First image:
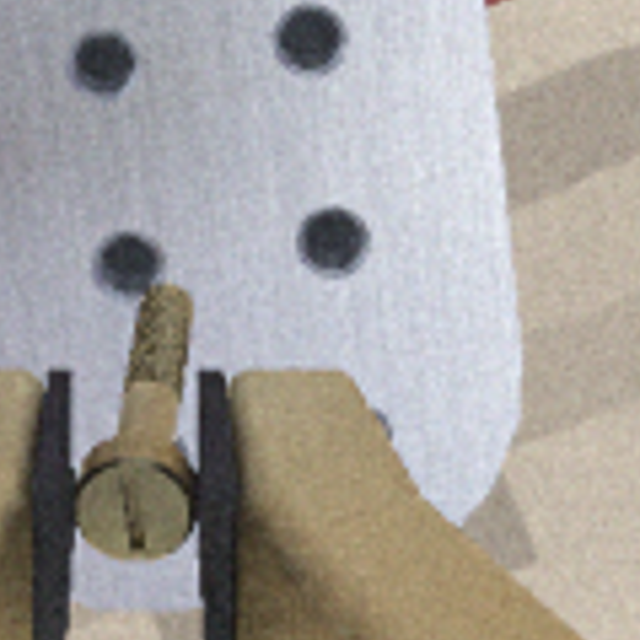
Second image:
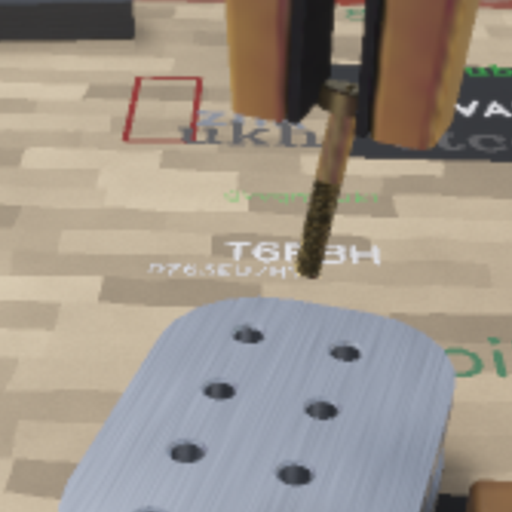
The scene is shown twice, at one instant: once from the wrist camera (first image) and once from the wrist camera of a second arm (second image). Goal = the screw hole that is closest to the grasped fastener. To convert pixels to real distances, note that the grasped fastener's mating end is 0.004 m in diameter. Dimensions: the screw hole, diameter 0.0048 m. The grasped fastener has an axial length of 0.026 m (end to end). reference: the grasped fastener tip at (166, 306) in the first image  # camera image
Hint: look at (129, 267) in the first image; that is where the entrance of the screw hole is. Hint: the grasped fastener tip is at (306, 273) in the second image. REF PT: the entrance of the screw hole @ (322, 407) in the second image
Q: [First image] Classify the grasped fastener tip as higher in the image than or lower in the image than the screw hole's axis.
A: Higher
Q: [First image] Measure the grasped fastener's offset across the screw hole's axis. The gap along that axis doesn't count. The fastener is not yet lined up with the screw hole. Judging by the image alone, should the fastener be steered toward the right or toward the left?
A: Toward the left
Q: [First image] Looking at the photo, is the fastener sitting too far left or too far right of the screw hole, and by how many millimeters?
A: Too far right, 2.7 mm
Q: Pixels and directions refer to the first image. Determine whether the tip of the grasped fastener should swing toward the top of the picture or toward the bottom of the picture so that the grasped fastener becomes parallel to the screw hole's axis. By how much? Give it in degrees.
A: 14° down
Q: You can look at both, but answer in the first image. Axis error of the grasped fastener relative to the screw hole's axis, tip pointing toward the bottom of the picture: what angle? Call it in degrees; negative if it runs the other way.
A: -14
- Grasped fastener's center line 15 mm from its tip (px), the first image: (148, 418)
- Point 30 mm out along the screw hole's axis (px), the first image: (128, 375)
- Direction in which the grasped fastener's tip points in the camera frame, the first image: [0.09, -0.38, 0.92]
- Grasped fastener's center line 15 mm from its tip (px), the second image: (331, 169)
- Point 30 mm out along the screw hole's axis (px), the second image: (335, 232)
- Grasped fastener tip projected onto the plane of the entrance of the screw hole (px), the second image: (297, 415)
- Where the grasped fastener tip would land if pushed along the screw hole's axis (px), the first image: (163, 224)
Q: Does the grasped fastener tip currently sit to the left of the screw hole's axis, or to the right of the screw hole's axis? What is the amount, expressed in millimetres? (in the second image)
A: 3.6 mm left
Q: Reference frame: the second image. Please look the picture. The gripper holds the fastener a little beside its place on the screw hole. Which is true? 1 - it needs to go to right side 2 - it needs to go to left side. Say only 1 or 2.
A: 1
